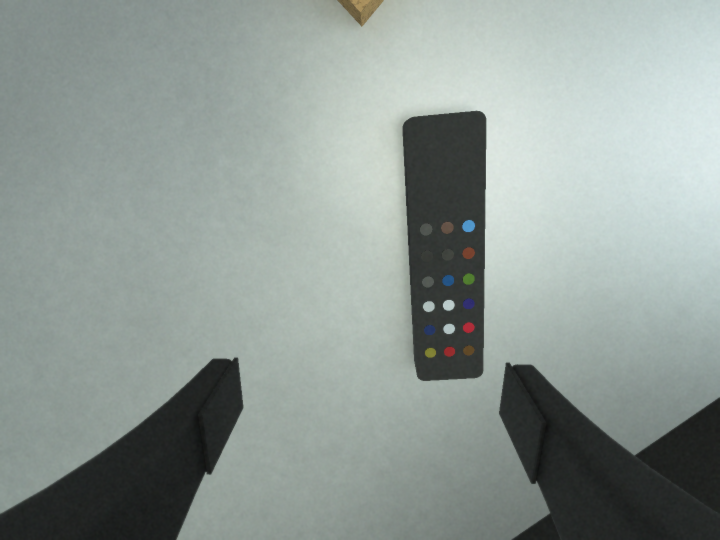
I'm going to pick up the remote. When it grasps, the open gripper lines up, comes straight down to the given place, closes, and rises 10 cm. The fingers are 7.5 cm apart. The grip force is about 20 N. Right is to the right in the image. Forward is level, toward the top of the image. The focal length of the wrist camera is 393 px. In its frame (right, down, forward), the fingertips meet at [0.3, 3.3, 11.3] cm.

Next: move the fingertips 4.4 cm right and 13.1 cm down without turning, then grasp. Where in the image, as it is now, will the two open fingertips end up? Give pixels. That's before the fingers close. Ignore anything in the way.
[383, 256] and [509, 257]

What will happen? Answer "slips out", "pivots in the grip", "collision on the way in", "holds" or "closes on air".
holds

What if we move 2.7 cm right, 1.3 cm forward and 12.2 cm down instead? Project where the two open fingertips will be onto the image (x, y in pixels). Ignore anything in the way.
[353, 239] and [485, 240]

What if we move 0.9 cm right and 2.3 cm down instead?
[287, 344] and [506, 348]

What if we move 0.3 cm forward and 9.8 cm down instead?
[300, 268] and [443, 270]

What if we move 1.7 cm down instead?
[257, 352] and [485, 357]

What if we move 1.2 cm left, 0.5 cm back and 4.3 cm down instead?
[247, 330] and [435, 333]

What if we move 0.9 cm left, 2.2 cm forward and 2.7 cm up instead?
[146, 369] and [511, 376]

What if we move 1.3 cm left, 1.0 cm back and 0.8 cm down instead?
[210, 395] and [447, 401]

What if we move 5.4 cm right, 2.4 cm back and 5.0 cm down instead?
[408, 366] and [588, 369]
